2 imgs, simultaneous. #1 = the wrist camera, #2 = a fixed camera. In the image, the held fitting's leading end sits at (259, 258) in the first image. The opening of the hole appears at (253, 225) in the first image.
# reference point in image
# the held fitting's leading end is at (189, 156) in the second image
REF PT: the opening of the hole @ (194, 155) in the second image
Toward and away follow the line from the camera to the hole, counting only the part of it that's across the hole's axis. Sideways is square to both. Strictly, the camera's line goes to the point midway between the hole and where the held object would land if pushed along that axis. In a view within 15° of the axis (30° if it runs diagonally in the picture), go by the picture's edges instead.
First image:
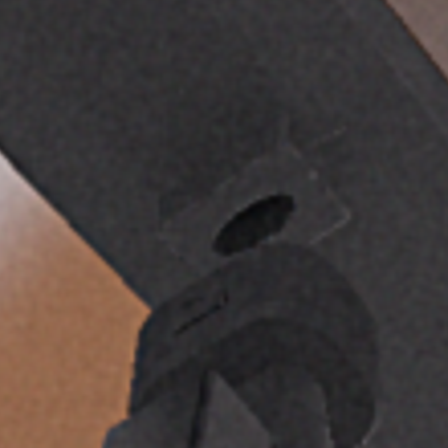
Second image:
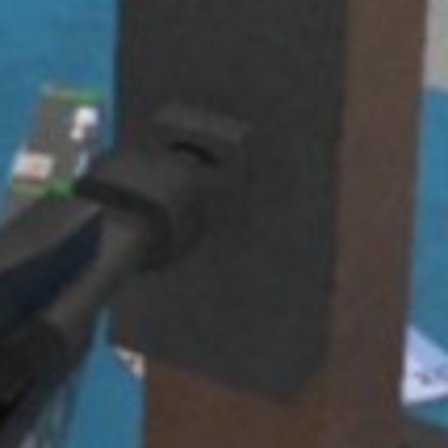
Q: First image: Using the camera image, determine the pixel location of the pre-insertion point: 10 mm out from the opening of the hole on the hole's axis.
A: (254, 269)

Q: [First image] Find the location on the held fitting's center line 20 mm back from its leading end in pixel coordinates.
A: (257, 348)

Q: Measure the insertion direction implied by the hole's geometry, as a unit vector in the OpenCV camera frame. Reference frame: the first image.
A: [-0.01, -0.56, 0.83]

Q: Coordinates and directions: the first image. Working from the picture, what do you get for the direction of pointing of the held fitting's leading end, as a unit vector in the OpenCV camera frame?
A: [0.02, -0.53, 0.85]

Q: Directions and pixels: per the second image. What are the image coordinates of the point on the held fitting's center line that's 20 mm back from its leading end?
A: (148, 198)

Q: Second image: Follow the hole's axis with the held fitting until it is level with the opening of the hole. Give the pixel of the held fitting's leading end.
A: (197, 148)

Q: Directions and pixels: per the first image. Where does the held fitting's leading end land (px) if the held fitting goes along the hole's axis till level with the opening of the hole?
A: (258, 240)

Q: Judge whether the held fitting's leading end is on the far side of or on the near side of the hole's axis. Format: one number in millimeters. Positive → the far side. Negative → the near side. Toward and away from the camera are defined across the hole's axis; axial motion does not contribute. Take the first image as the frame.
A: 2.0

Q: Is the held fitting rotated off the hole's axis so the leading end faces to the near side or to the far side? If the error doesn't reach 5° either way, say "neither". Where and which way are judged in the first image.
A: neither

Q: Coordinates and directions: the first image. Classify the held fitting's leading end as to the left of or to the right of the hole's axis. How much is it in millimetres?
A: 0.6 mm right

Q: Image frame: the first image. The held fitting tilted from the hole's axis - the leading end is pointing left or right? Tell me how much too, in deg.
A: 2° right

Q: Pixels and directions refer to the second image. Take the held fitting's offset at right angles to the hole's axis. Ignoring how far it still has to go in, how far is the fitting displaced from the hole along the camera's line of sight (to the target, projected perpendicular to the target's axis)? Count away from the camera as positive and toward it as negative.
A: -2.0 mm
